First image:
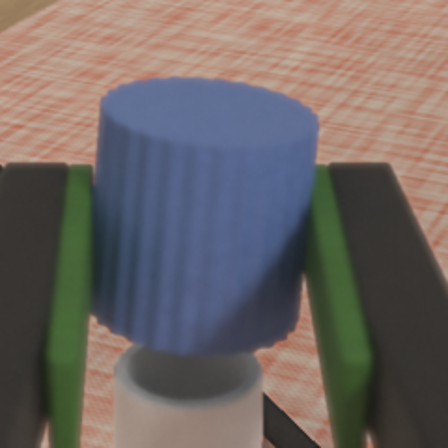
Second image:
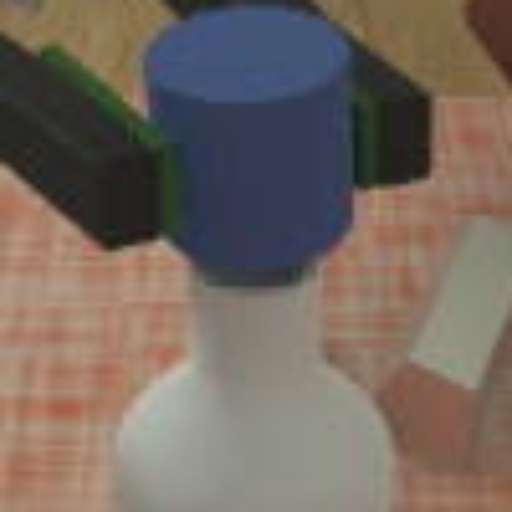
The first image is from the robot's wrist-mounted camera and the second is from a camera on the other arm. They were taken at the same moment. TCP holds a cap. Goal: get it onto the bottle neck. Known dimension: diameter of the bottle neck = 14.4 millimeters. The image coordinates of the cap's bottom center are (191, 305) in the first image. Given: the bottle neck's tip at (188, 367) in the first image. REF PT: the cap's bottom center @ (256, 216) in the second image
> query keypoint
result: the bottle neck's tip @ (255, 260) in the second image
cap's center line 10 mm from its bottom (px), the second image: (251, 134)
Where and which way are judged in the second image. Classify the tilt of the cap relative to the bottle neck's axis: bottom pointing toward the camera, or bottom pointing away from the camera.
away
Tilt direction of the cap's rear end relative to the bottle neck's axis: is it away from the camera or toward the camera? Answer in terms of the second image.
toward
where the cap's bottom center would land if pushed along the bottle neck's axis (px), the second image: (256, 265)
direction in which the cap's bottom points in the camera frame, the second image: [0.13, 0.73, 0.66]
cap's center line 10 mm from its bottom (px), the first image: (200, 207)
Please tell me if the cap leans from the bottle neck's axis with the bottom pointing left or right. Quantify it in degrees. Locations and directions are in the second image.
3° right
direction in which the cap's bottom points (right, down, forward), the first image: [-0.08, 0.98, 0.18]
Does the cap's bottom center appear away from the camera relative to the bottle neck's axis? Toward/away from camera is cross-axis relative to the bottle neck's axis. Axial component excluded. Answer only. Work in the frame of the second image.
no
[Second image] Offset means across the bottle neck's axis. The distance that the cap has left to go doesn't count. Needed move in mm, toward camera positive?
-1.1 mm
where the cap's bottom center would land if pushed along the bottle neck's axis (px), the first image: (191, 362)
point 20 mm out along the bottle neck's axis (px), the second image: (254, 91)
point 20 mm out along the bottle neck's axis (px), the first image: (189, 174)
